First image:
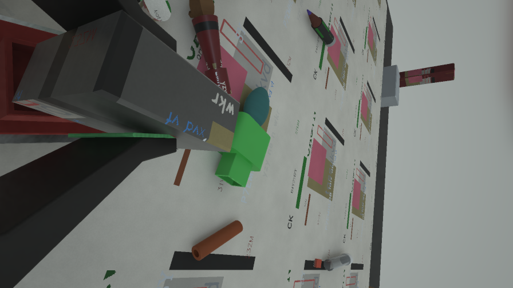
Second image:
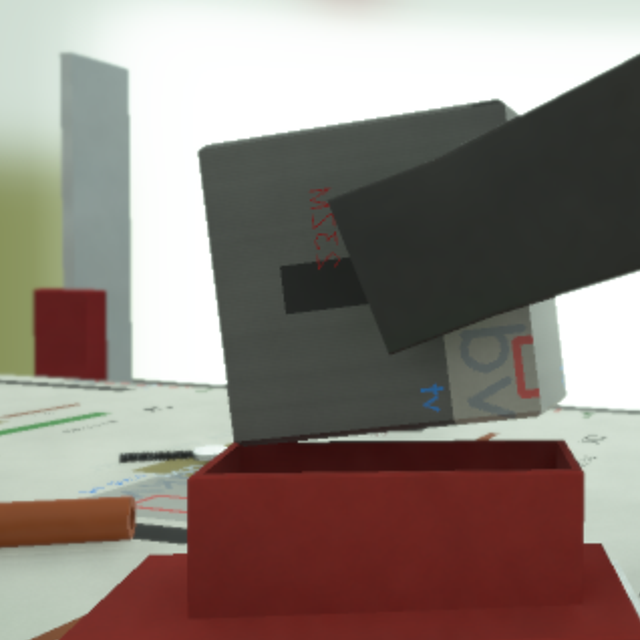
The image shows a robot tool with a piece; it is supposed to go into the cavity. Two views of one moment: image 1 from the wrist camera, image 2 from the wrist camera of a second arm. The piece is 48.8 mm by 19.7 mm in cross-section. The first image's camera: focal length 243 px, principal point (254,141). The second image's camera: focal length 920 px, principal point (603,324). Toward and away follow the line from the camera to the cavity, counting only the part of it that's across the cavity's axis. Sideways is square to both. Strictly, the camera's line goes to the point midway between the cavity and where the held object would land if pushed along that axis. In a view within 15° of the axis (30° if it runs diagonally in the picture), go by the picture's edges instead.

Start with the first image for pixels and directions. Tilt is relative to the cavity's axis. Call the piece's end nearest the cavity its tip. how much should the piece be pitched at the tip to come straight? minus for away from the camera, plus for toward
-5°

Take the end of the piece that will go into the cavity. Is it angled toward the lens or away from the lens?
Toward the lens

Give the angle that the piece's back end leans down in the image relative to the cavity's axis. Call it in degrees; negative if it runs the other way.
7

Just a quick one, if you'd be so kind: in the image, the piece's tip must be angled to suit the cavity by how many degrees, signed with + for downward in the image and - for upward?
+7°

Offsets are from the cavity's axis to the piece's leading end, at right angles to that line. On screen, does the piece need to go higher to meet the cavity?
Yes

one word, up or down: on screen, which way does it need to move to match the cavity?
up

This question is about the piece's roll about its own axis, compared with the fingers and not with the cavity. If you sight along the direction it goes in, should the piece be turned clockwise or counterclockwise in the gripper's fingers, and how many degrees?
Counterclockwise, 16 degrees

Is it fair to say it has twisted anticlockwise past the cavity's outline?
No

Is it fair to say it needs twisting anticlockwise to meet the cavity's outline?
Yes

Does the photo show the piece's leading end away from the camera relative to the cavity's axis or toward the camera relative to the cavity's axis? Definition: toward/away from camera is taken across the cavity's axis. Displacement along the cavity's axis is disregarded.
Toward

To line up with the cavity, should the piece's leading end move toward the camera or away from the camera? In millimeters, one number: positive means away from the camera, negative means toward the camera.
4

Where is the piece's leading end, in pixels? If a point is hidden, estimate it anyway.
(103,105)

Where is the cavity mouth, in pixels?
(101,88)

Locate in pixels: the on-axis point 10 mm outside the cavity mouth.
(112,84)

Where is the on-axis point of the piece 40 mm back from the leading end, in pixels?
(175,100)

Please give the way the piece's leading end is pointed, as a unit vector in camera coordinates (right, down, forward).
[-0.86, -0.04, 0.51]

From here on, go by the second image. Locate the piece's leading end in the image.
(408,423)

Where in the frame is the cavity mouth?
(398,455)

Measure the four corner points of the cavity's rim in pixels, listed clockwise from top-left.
(203,473), (240,443), (556,440), (572,468)

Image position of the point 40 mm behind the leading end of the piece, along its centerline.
(377,175)

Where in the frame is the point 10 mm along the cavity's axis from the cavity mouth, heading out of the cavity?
(398,390)

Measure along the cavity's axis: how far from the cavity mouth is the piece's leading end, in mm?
4 mm

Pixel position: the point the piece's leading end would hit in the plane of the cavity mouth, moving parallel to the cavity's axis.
(407,446)

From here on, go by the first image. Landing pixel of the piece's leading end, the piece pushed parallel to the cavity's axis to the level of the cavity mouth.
(99,106)

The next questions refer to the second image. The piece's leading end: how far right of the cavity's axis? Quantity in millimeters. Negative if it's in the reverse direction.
1

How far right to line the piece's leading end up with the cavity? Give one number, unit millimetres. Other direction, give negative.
-1
